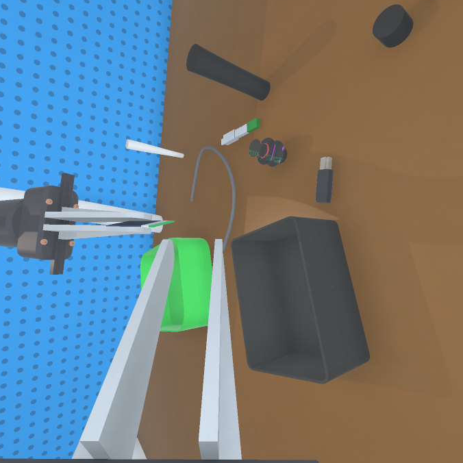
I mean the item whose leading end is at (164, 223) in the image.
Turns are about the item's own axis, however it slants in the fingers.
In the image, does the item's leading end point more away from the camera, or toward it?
toward

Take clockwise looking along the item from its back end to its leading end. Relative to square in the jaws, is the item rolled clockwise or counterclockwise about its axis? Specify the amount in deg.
clockwise, 16 degrees
